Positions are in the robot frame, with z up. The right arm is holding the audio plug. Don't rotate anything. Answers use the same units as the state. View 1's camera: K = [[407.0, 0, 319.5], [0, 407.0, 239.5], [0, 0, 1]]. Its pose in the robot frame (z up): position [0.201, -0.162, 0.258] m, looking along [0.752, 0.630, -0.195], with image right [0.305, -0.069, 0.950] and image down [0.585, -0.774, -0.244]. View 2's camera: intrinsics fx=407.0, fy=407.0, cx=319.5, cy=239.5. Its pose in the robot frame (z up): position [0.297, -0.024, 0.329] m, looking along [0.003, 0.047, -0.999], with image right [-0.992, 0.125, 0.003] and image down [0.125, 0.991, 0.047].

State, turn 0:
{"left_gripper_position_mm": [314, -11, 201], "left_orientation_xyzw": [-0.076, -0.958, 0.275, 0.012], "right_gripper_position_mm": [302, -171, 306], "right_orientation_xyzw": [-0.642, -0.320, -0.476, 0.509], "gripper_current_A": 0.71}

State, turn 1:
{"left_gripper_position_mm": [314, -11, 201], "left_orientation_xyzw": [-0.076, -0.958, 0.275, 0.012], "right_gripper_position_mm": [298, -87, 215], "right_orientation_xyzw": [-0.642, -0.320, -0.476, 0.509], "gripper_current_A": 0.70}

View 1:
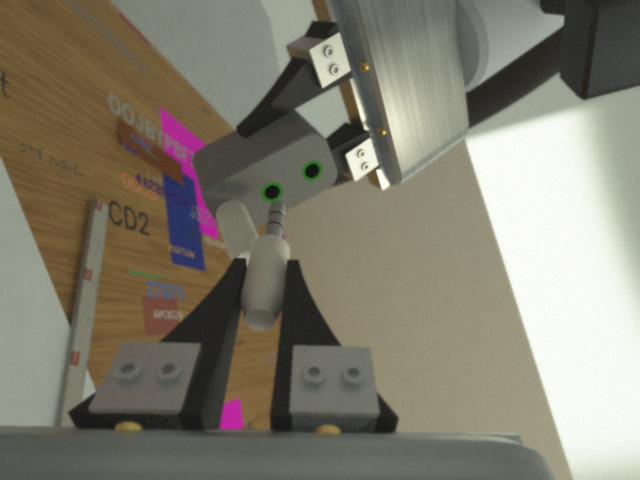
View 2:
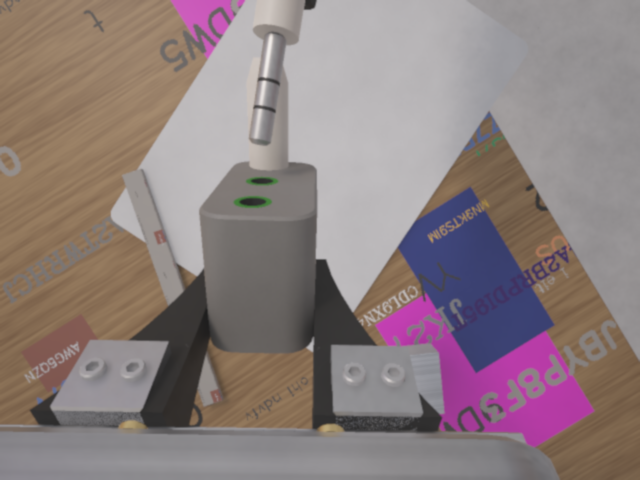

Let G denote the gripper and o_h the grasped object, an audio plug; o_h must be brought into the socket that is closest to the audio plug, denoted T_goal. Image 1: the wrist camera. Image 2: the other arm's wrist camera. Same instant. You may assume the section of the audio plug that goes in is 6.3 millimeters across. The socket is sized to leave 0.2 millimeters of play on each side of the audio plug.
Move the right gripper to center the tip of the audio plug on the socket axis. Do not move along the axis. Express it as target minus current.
[-1, 0, 1]
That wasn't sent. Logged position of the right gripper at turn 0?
[302, -171, 306]
